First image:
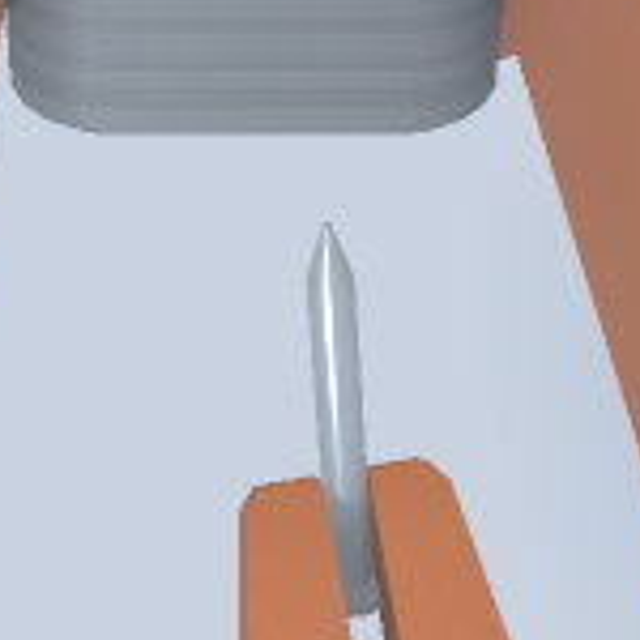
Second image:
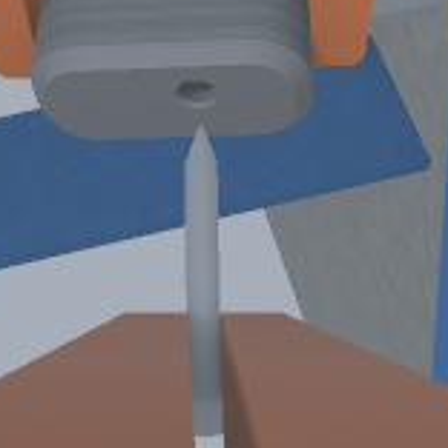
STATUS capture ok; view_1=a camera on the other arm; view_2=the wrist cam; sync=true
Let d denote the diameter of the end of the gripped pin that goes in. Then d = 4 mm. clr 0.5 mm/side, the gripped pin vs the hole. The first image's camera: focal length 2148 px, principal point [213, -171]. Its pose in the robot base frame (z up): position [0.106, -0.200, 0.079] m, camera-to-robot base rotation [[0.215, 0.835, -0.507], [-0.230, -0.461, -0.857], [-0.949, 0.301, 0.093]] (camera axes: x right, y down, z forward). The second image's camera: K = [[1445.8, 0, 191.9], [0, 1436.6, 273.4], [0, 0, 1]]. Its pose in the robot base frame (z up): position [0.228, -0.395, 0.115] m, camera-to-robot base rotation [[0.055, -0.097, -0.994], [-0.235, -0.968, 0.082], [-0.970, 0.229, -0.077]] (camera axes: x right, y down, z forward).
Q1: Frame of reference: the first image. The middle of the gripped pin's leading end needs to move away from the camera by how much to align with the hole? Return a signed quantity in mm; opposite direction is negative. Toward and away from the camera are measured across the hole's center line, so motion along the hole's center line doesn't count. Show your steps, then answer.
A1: The first image: tip at [326, 224], hole at [301, 85]
The second image: tip at [200, 127], hole at [196, 94]
Let g be the gap along the axis, d the offset away from the first image's camera, and s the offset to the right in the first image
s ≈ 2.4 mm
In the first image it looks 10.8 mm out along the axis: 0.77 g - 0.64 d + 0.01 s = 10.8
In the second image it looks 4.1 mm out along the axis: 0.79 g + 0.6 d - 0.16 s = 4.1
Solving: g = 9.6 mm, d = -5.2 mm
So: 5.2
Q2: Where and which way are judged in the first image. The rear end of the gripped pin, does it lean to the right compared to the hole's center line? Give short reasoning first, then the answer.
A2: Tip at [326, 224]
30 mm back along its center line: [344, 486]
If it were straight, that would be at [316, 479]
The difference has a component of 28.3 px to the right
At about 11.56 px/mm, that's 28.3 / 11.56 = 2.4 mm
Its rear end leans asin(2.4 / 30) = 5° that way, so its tip points to the left
So: Yes
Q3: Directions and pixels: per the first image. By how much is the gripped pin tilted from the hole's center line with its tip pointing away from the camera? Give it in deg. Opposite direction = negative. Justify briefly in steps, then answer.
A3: Tip at [326, 224]
30 mm back along its center line: [344, 486]
If it were straight, that would be at [316, 479]
The difference has a component of 6.4 px nearer to the camera
At about 9.21 px/mm, that's 6.4 / 9.21 = 0.7 mm
Its rear end leans asin(0.7 / 30) = 1° that way, so its tip points further from the camera
So: 1
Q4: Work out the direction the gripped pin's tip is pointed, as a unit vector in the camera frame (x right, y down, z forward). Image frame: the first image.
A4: [-0.08, -0.85, -0.52]
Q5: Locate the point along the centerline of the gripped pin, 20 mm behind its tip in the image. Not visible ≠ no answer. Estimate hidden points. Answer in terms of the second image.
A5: [202, 257]
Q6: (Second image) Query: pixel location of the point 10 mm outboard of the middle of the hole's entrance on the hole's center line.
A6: [191, 155]
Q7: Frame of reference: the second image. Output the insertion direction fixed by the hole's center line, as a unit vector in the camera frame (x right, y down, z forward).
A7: [0.07, -0.85, 0.51]
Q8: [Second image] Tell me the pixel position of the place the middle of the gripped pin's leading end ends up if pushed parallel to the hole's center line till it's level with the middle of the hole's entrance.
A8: [205, 68]
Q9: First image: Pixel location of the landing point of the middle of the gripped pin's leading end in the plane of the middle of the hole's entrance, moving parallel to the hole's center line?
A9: [330, 131]
